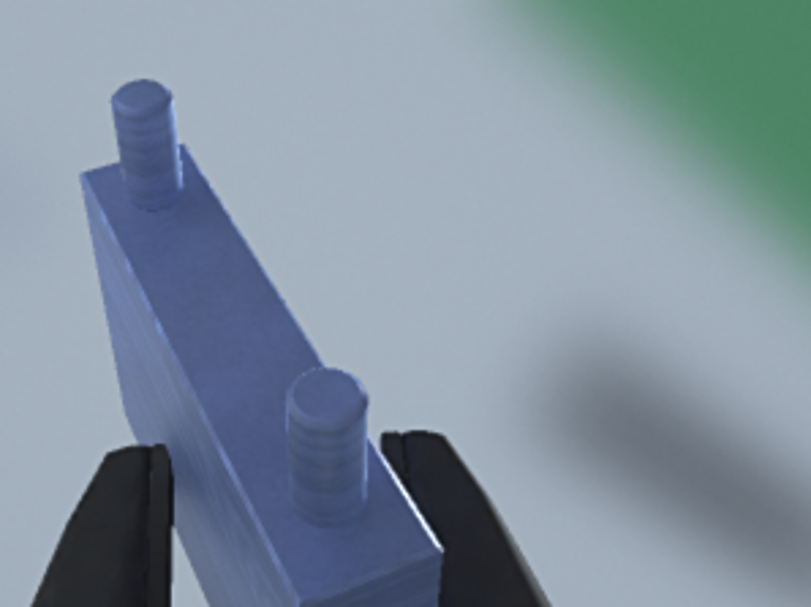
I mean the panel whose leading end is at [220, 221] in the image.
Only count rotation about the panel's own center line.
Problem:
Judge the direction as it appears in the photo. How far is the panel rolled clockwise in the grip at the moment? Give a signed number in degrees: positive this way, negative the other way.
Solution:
-21.1
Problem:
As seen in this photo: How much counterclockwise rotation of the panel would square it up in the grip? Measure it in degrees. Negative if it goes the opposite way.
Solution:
-21.1
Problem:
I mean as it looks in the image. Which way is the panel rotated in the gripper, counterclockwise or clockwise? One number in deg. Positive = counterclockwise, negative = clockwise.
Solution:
21.1
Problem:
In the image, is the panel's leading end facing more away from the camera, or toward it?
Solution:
toward
